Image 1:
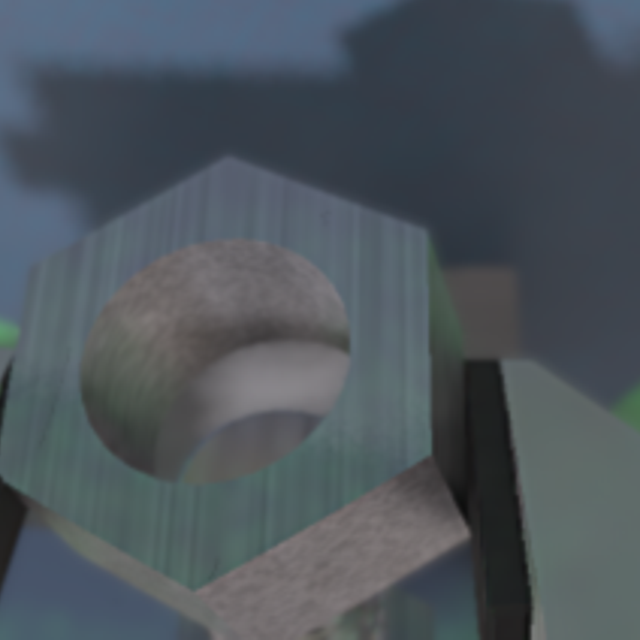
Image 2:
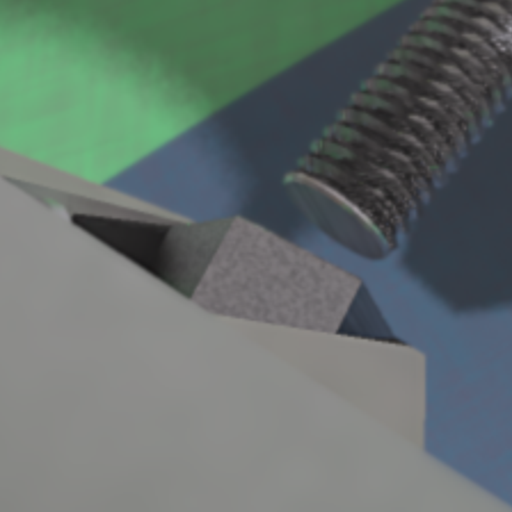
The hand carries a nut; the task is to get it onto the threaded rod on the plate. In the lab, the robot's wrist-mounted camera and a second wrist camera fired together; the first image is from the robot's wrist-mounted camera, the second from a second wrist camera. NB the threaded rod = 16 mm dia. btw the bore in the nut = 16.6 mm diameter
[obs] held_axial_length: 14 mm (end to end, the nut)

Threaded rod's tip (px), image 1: (280, 500)
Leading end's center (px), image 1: (274, 448)
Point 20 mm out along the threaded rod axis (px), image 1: (264, 374)
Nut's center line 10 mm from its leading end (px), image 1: (229, 383)
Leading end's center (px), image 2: (285, 281)
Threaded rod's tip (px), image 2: (333, 221)
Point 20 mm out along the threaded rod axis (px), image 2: (228, 354)
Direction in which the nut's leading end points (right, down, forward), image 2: [0.42, -0.86, 0.28]
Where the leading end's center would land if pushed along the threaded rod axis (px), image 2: (333, 221)
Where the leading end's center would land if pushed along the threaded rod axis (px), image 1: (280, 500)
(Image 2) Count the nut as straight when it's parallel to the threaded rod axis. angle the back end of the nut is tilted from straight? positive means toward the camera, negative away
+7°
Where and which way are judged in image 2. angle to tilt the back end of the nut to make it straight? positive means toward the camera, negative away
-7°
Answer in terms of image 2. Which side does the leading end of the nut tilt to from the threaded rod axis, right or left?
Left
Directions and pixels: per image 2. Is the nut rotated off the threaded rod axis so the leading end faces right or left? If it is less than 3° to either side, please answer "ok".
Left
